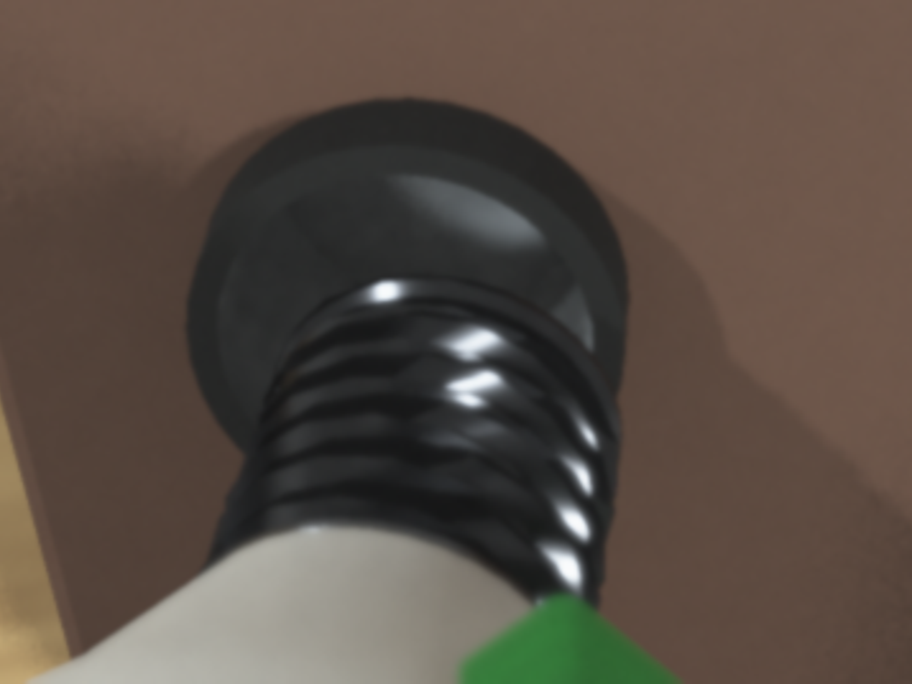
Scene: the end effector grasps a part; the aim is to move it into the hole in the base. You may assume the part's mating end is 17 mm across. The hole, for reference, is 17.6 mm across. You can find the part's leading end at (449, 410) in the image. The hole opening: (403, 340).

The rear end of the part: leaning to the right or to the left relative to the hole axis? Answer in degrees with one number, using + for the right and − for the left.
-4
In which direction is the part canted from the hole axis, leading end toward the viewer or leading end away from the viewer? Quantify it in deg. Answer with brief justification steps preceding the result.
If it were straight, the part would be seen about 35° from end-on
It's seen about 42° from end-on
Its rear end leans 42 - 35 = 7° away from the viewer, so its leading end points toward the viewer
Final answer: 7° toward
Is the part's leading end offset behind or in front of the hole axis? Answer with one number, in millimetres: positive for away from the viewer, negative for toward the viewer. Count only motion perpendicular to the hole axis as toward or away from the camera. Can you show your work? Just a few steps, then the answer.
Leading end at (449, 410), hole at (403, 340)
Gap along the axis ≈ 1.2 mm
Pushed straight in, it lands at (451, 394)
Its miss has a component of 44.3 px away from the viewer
Scale that way ≈ 18.2 px/mm
Offset = 44.3 / 18.2 = 2.4 mm
Final answer: 2.4
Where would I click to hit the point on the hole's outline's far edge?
(377, 495)
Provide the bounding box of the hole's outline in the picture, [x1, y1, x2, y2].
[218, 174, 592, 499]
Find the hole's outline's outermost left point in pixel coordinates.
(219, 307)
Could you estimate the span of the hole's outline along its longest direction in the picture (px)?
377
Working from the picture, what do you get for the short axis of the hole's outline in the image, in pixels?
319
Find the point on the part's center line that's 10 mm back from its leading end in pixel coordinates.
(408, 564)
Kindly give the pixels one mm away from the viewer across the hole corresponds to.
18.3
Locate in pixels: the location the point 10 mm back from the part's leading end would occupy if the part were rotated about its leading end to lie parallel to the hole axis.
(428, 545)
